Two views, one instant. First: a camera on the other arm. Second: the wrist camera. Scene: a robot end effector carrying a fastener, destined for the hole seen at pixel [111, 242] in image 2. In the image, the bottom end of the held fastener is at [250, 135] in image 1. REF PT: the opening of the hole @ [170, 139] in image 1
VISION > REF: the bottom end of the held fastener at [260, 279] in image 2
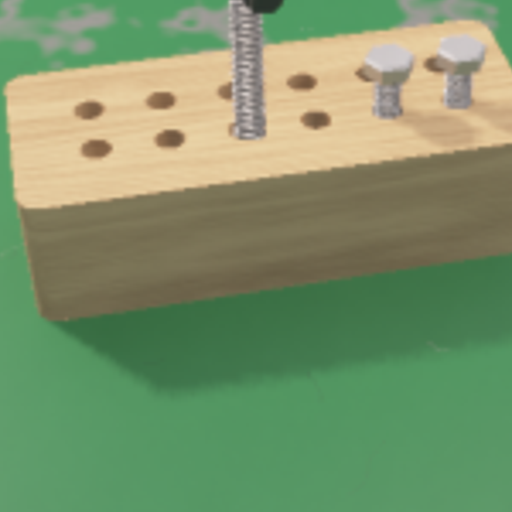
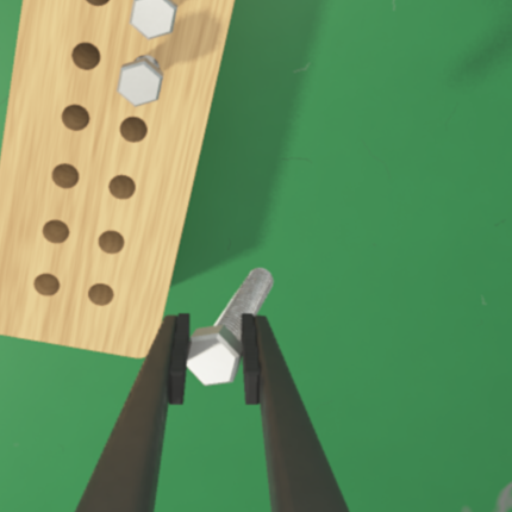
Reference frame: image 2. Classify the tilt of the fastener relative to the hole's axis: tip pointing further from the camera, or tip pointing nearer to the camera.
further
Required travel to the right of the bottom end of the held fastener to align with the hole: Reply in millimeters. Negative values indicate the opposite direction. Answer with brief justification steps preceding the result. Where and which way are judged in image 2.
Tip at [260, 279], hole at [111, 242]
Gap along the axis ≈ 24.7 mm
Pushed straight in, it lands at [256, 228]
Its miss has a component of 142.6 px to the right
Scale that way ≈ 3.94 px/mm
Offset = 142.6 / 3.94 = 36.2 mm
Answer: -36.2
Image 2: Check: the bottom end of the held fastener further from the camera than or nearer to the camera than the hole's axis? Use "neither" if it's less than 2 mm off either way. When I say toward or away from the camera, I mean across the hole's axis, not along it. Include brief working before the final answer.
Image 2: tip at [260, 279], hole at [111, 242]
Image 1: tip at [250, 135], hole at [170, 139]
Let g be the gap along the axis, d the offset away from image 2's camera, and s the offset to the right in image 2
s ≈ 36.2 mm
In image 2 it looks -0.5 mm out along the axis: 0.49 g + 0.86 d - 0.17 s = -0.5
In image 1 it looks -0.6 mm out along the axis: 0.8 g - 0.11 d - 0.59 s = -0.6
Solving: g = 24.9 mm, d = -7.6 mm
Answer: nearer
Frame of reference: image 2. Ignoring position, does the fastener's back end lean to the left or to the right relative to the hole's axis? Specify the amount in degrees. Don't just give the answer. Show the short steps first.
Tip at [260, 279]
30 mm back along its center line: [221, 343]
If it were straight, that would be at [268, 365]
The difference has a component of 49.3 px to the left
At about 5.39 px/mm, that's 49.3 / 5.39 = 9.1 mm
Its back end leans asin(9.1 / 30) = 18° that way, so its tip points to the right
Answer: left, 18°
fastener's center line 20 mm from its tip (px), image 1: [246, 25]
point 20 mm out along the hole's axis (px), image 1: [162, 58]
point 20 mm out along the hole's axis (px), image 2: [98, 283]
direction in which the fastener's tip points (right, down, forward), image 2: [0.26, -0.17, 0.95]
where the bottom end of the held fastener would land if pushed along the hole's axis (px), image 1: [254, 239]
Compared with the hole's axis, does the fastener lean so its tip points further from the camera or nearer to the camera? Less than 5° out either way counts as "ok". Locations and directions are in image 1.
nearer
